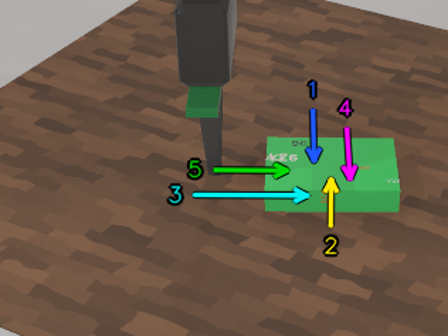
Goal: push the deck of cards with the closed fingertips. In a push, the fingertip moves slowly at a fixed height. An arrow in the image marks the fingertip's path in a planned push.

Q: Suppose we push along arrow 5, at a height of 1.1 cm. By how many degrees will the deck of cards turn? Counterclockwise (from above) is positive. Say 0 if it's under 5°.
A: 0
